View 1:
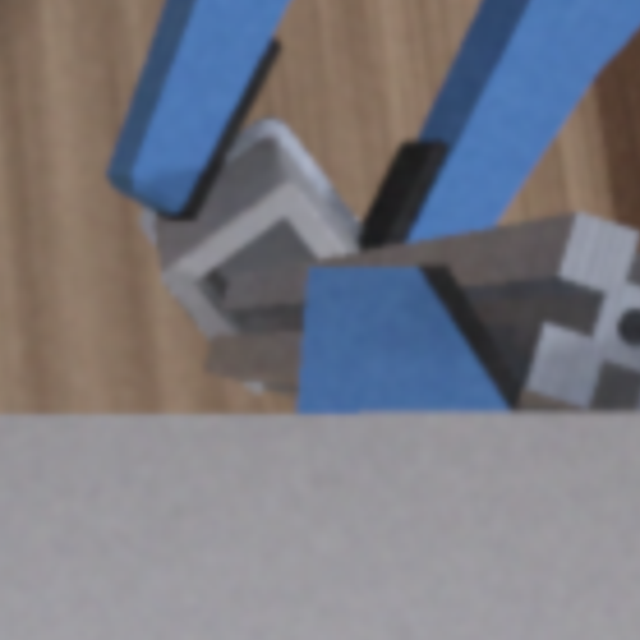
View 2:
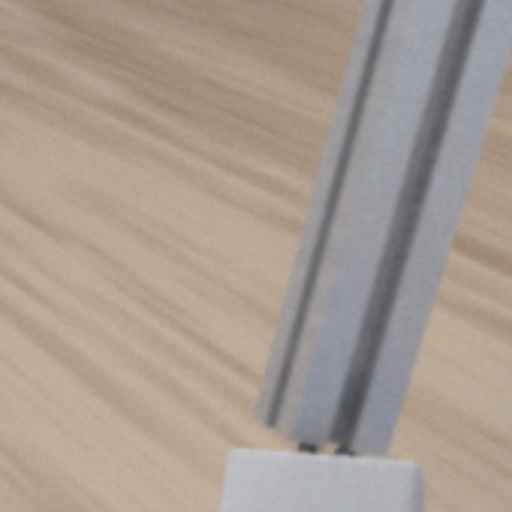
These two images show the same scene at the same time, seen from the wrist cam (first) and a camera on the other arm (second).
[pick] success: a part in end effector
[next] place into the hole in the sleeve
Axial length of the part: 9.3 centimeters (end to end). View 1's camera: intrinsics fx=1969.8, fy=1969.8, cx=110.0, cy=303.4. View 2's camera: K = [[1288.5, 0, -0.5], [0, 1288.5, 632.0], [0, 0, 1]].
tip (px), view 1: x=263, y=337
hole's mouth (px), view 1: x=272, y=291
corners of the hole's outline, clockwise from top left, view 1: x=193, y=282, x=285, y=215, x=350, y=300, x=260, y=365
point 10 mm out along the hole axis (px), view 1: x=282, y=323
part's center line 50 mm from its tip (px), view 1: x=408, y=333
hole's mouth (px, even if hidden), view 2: x=331, y=472
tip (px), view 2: x=317, y=437
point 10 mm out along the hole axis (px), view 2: x=345, y=368
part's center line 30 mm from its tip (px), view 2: x=411, y=110
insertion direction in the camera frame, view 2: [-0.14, 0.99, -0.03]
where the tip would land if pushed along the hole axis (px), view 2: x=311, y=477
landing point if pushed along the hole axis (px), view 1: x=260, y=325
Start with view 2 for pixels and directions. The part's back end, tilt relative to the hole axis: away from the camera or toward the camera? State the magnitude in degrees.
toward, 19°
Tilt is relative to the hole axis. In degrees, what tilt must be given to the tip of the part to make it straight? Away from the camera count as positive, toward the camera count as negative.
-19°
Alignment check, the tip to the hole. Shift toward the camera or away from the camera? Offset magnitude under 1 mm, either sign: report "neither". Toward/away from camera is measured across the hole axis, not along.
toward
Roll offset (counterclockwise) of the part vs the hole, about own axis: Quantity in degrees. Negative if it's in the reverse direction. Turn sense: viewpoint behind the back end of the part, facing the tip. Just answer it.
33
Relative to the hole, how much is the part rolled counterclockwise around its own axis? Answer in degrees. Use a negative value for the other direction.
33
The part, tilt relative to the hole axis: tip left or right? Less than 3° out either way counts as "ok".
left
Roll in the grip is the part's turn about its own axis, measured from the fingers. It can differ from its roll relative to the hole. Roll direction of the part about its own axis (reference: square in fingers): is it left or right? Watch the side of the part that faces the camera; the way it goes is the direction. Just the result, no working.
left
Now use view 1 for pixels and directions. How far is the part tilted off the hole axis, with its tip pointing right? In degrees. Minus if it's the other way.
-12
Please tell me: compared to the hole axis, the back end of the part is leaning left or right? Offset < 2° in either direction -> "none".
right
